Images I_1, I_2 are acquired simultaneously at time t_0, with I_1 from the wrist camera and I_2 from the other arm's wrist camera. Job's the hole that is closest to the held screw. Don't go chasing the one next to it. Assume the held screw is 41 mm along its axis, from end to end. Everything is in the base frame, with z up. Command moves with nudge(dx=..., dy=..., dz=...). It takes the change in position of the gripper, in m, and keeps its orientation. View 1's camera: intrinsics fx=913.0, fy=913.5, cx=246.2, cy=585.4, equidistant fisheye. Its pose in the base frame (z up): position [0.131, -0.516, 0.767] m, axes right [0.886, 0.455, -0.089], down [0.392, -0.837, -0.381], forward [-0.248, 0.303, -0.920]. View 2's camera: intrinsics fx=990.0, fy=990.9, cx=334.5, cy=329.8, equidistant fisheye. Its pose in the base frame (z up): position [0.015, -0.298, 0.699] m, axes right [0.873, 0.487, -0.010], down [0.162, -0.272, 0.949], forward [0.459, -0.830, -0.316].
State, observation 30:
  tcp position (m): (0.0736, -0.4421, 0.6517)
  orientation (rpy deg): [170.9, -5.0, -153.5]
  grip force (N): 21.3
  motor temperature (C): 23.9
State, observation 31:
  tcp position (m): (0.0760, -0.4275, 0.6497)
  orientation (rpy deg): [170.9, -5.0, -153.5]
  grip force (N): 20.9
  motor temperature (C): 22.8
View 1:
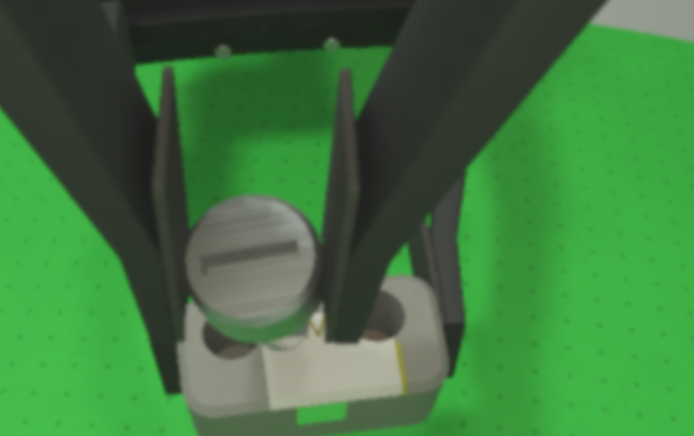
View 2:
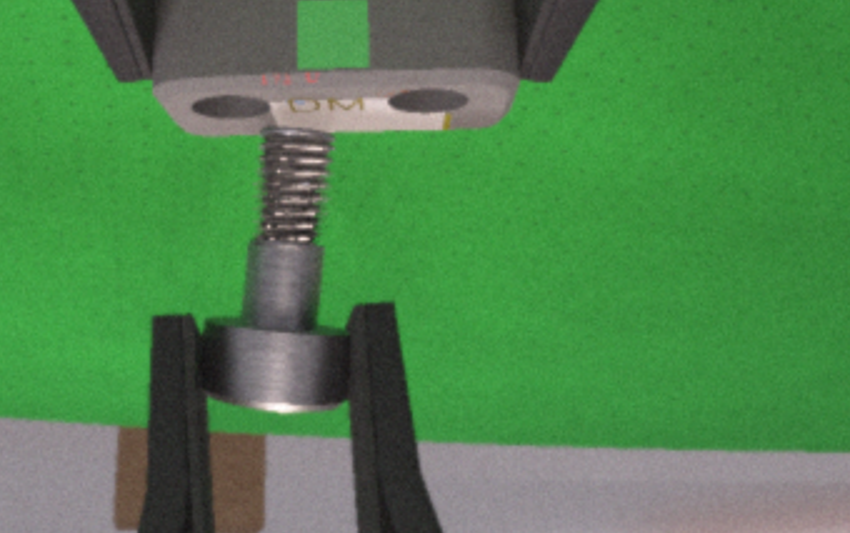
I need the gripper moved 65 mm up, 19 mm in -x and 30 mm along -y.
nudge(dx=-0.0190, dy=-0.0300, dz=0.0650)
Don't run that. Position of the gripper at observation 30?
(0.0736, -0.4421, 0.6517)
